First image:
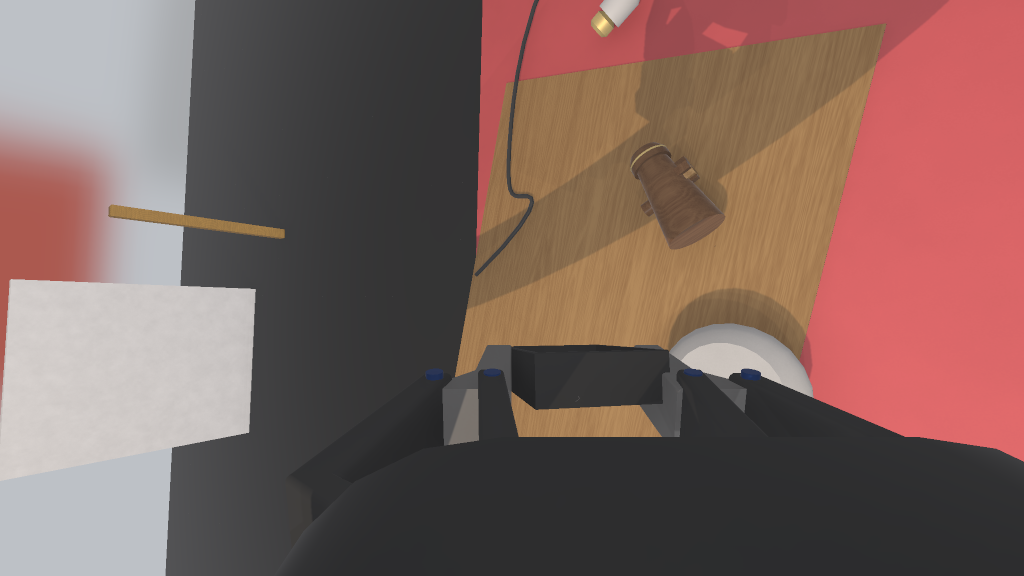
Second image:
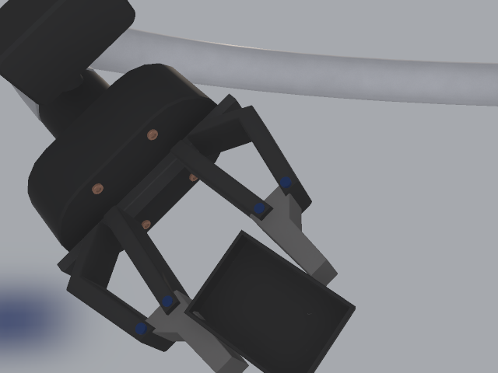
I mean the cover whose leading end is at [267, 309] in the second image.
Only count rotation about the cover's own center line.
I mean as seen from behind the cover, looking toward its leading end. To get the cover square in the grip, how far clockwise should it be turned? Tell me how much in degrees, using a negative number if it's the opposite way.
-10
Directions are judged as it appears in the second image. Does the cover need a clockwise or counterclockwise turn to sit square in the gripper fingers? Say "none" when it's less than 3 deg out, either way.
Clockwise
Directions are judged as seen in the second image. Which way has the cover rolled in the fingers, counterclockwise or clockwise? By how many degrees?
Counterclockwise, 10 deg
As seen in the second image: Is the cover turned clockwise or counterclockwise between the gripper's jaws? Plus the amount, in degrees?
Counterclockwise, 10 deg
